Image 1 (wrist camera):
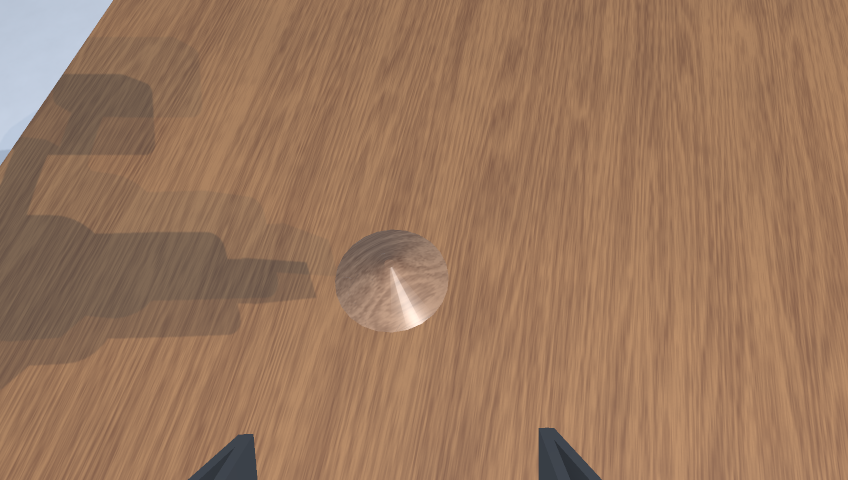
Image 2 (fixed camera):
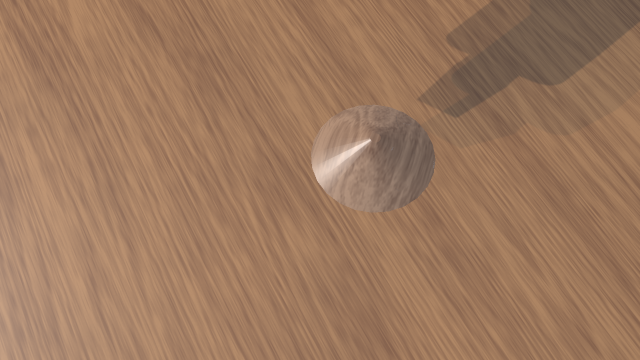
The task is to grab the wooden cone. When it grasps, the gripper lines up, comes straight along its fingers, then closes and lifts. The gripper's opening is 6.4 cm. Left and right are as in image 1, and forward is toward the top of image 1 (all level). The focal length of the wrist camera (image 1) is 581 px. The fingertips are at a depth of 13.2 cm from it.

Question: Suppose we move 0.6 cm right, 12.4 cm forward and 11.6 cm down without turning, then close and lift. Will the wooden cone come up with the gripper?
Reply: No.

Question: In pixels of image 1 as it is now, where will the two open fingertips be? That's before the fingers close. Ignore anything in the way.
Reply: [366, 240] and [493, 237]

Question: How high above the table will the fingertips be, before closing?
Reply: 1.3 cm
